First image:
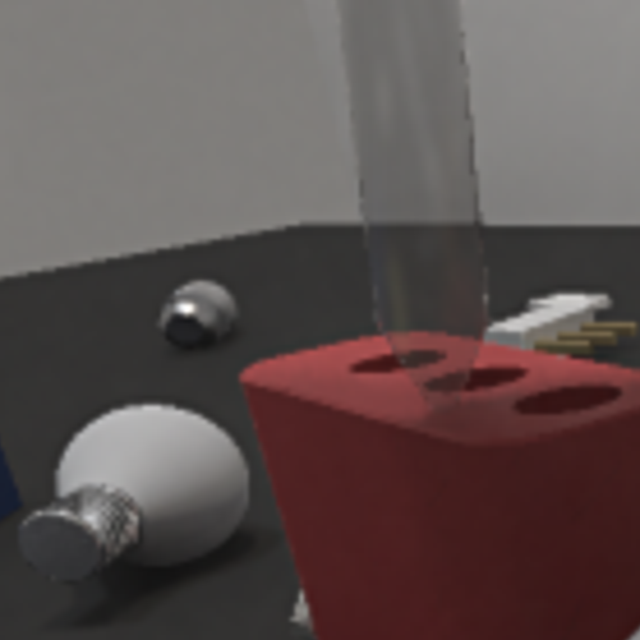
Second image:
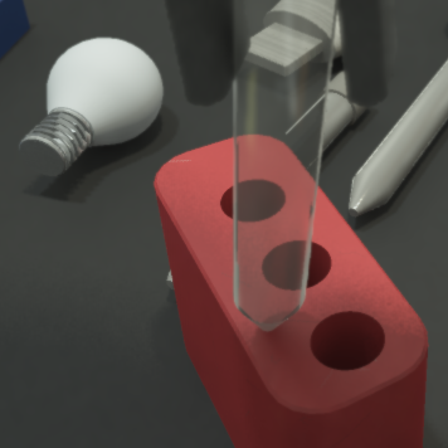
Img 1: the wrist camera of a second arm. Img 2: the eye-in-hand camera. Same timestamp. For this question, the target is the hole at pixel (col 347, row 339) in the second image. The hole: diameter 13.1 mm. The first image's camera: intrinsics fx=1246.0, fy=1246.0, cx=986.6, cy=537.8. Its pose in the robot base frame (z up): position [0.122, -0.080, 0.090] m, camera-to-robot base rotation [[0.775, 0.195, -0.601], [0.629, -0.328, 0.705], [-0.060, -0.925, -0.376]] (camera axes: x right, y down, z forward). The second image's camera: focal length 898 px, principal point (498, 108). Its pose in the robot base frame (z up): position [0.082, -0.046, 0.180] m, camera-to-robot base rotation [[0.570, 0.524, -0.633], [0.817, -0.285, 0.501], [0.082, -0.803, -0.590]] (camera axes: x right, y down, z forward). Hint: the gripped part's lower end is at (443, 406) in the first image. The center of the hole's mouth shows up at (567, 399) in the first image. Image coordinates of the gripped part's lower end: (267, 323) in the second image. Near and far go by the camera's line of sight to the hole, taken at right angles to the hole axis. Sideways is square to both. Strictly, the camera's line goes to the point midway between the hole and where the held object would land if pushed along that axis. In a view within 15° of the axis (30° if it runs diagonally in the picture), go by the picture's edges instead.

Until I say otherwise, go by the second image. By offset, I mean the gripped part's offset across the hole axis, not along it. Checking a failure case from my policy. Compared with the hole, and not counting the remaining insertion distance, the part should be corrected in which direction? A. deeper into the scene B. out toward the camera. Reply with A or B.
B
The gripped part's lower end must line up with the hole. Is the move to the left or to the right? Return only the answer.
Right
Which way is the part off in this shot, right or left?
It's off to the left.
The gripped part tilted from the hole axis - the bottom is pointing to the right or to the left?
Left
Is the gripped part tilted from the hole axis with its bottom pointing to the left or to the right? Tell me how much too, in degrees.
Left, 5°
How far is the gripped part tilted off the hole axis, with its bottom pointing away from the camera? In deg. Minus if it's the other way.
11
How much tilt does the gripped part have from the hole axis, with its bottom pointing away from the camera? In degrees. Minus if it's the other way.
11
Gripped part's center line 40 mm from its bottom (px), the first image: (404, 55)
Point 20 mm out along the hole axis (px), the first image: (535, 231)
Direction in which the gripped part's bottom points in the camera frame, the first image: [-0.11, 0.86, 0.49]
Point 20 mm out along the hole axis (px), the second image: (345, 259)
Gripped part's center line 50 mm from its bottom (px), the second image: (278, 140)
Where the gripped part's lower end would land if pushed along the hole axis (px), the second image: (268, 325)
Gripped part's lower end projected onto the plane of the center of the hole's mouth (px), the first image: (443, 410)
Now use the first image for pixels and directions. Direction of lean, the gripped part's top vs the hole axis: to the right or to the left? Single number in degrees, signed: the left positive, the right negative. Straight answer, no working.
-6
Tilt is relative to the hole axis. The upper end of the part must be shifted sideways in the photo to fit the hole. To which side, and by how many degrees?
Left, 6°
